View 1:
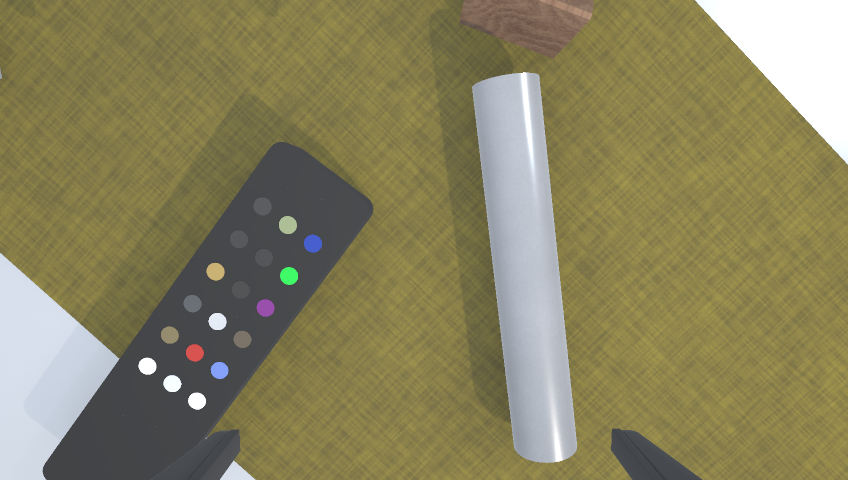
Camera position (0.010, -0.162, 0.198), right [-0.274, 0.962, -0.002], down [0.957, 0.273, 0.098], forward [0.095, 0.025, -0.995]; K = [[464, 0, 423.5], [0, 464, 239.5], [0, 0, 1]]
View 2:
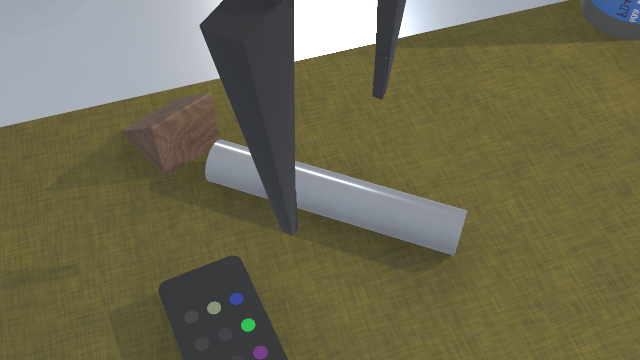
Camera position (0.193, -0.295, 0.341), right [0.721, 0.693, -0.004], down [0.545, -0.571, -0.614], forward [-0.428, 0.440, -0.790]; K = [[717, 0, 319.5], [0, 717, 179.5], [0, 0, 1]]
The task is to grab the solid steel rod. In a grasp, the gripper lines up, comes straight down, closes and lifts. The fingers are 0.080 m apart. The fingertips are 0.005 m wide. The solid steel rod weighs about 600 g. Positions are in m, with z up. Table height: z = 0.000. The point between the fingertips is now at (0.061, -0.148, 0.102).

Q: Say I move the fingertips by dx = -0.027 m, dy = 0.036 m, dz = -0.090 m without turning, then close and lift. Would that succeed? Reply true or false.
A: true
